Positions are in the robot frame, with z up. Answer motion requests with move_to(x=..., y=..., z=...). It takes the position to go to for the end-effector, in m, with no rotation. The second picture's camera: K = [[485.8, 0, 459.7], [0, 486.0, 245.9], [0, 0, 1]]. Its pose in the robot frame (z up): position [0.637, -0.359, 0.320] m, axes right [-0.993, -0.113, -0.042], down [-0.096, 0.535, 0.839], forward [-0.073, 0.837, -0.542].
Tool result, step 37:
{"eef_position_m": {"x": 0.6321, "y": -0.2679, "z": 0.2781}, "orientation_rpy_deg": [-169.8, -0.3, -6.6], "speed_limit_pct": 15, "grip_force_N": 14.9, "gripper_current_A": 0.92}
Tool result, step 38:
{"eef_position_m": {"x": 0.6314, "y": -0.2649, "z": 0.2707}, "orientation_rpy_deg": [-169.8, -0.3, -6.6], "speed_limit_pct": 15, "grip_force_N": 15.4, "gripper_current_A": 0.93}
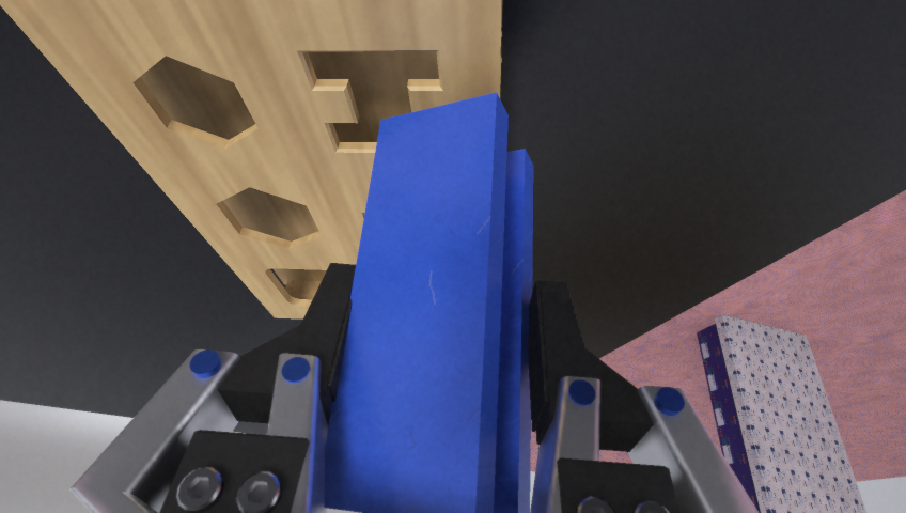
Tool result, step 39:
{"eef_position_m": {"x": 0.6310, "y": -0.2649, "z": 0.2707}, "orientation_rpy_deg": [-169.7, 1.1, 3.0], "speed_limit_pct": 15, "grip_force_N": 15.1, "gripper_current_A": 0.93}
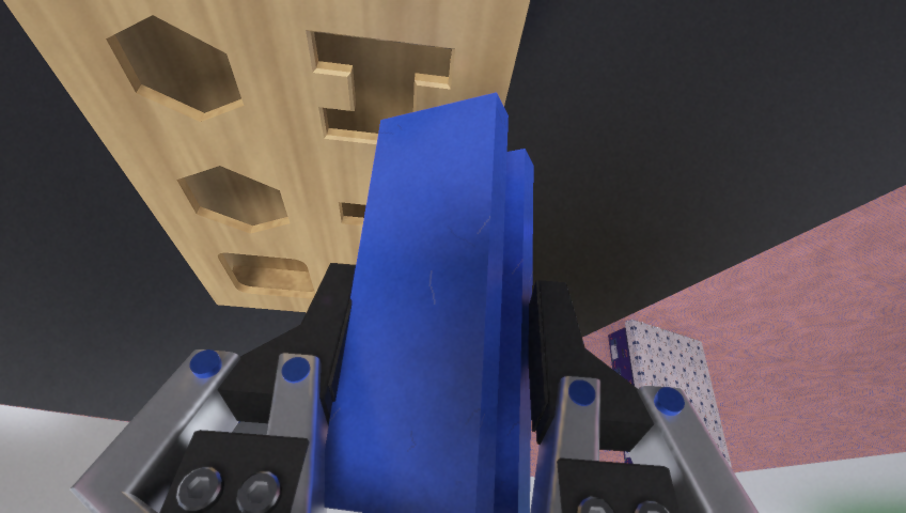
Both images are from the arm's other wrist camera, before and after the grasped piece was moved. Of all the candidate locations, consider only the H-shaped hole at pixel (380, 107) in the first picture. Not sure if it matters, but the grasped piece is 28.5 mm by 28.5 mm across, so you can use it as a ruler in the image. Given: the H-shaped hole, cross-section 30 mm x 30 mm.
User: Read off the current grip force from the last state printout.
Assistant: 15.1 N
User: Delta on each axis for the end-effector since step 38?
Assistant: {"x": -0.0004, "y": 0.0000, "z": 0.0000}
